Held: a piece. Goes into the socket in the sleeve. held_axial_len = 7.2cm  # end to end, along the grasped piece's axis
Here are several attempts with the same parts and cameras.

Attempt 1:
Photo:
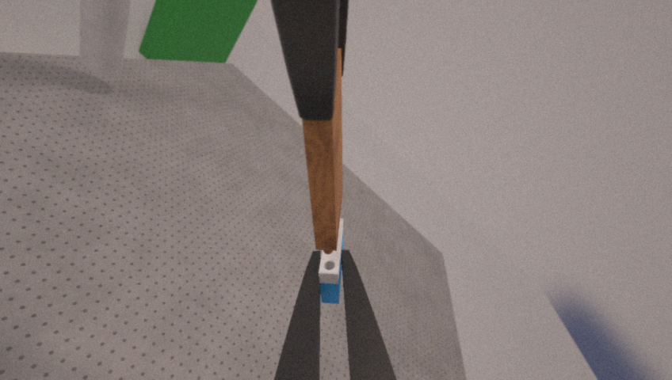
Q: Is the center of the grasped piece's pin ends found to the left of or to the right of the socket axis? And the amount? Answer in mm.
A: 0.0 mm
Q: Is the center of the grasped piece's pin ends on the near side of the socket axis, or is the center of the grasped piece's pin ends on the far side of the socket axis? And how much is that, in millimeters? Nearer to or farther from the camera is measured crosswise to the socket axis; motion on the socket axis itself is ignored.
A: 0.0 mm
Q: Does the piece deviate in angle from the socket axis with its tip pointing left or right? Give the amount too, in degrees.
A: 0.0 degrees
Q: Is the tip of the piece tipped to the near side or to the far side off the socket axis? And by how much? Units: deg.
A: 0.0 degrees

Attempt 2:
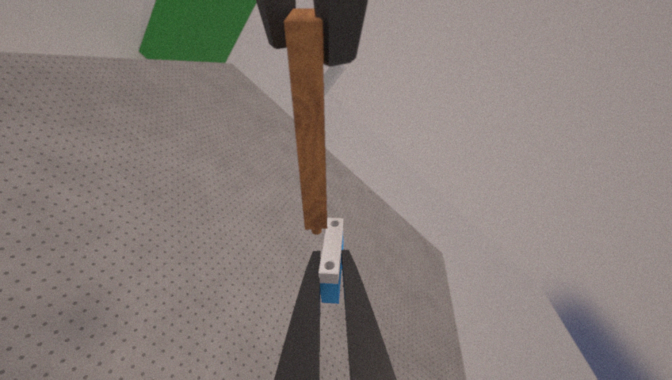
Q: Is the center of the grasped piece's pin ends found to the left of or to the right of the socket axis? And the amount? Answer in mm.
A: Left, 6.3 mm
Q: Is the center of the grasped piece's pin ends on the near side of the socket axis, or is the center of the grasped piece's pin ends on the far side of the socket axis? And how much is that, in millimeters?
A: Far side, 0.7 mm
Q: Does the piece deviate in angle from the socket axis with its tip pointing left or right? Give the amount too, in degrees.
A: Left, 1.4 degrees
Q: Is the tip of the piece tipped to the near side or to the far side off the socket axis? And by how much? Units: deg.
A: Far side, 0.3 degrees

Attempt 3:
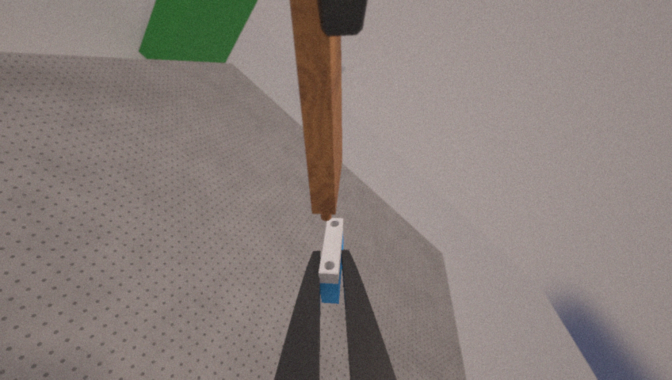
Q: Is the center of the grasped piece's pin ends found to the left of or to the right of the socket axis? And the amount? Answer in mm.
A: 0.0 mm
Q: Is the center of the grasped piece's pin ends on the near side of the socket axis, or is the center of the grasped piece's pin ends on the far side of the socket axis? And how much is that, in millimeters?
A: 0.0 mm
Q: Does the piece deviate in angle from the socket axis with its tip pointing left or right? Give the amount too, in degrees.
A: 0.0 degrees
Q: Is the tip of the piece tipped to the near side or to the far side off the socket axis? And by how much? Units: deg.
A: 0.0 degrees

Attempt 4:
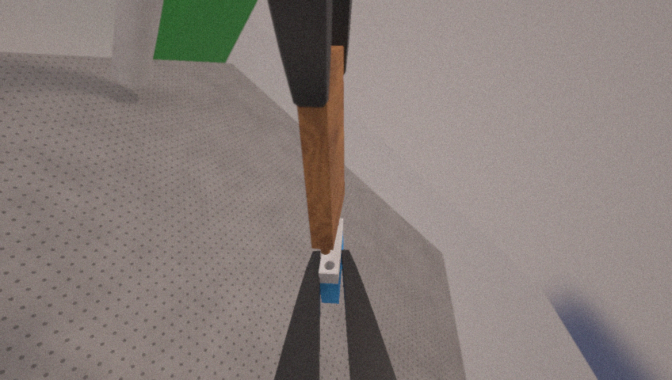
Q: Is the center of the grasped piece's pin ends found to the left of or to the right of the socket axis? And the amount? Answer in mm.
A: Left, 0.3 mm
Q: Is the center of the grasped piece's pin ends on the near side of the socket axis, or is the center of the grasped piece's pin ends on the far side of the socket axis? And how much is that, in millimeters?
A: Near side, 2.6 mm
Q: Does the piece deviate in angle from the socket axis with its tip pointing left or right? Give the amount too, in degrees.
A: Left, 0.2 degrees
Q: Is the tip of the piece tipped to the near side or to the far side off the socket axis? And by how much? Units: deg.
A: Near side, 3.7 degrees

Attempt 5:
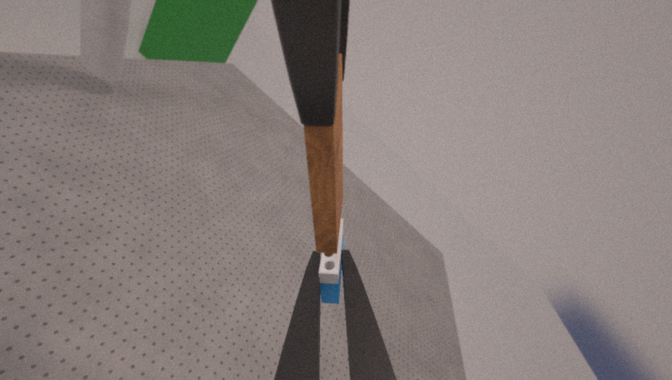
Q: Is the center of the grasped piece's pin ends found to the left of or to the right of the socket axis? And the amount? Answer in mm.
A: Right, 0.1 mm
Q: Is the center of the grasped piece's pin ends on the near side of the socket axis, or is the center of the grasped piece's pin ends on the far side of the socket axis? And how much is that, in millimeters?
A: Near side, 0.1 mm
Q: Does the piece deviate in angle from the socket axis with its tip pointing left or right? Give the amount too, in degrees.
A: Left, 0.2 degrees
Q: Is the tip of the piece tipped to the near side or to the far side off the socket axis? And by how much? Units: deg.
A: Near side, 0.1 degrees

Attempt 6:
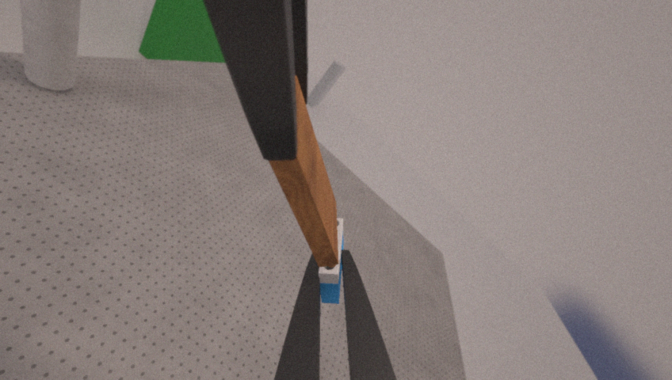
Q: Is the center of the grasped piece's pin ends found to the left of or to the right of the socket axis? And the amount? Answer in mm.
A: Right, 0.1 mm
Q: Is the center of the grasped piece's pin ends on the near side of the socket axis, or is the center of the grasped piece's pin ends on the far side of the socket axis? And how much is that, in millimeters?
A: 0.0 mm
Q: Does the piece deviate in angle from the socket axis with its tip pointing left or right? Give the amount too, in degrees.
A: Right, 11.5 degrees
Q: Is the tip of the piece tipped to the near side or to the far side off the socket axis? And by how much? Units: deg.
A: Far side, 3.0 degrees

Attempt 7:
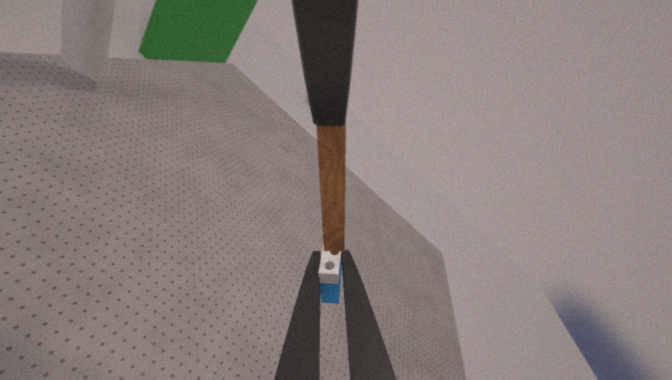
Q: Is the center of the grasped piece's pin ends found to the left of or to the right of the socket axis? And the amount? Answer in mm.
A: Right, 1.7 mm
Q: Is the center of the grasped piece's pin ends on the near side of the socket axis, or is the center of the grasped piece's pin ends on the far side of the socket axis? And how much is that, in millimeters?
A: Far side, 1.1 mm
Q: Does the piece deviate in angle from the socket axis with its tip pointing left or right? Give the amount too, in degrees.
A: Left, 0.6 degrees
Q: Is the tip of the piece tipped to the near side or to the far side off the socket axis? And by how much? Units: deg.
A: 0.0 degrees

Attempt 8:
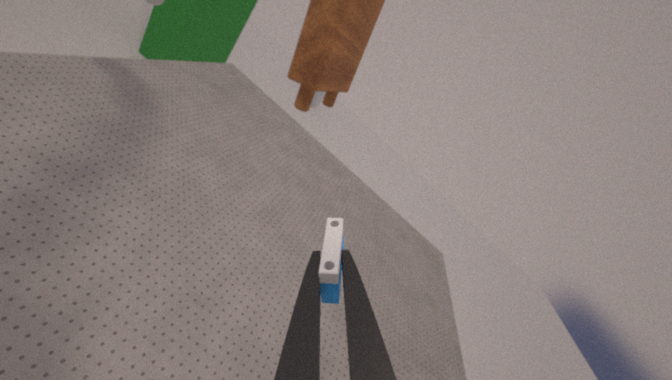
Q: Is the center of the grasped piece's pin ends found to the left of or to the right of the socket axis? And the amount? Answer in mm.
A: Left, 3.1 mm
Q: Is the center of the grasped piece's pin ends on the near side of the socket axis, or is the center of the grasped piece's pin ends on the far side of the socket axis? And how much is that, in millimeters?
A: Near side, 4.6 mm
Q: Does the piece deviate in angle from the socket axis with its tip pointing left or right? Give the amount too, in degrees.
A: Left, 24.3 degrees
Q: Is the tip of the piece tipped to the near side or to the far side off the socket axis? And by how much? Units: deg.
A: Near side, 10.3 degrees
